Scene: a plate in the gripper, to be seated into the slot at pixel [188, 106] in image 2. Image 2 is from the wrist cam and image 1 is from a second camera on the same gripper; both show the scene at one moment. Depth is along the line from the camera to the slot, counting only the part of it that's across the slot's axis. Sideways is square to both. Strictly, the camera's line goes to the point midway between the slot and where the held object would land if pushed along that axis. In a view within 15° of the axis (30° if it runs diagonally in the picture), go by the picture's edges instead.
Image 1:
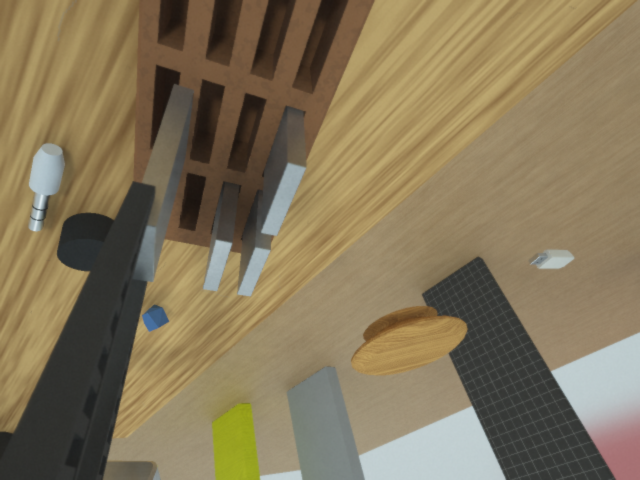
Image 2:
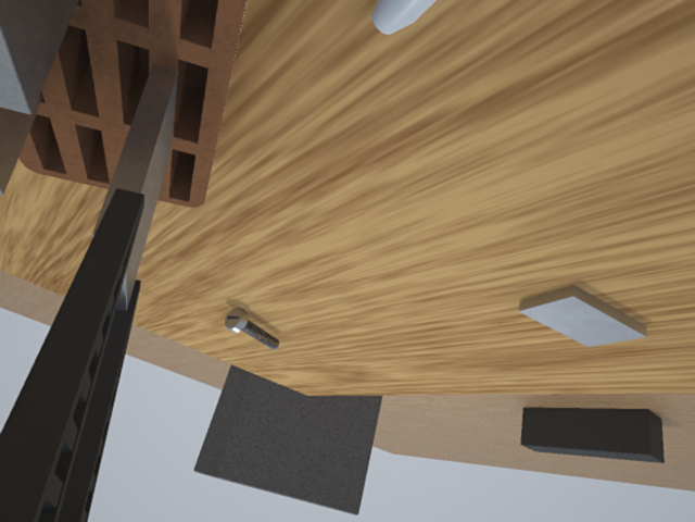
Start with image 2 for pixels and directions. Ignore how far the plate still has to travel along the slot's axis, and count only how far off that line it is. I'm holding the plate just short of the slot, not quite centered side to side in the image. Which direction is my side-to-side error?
Leftward.
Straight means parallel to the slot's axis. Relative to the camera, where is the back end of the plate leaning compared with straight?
Toward the camera
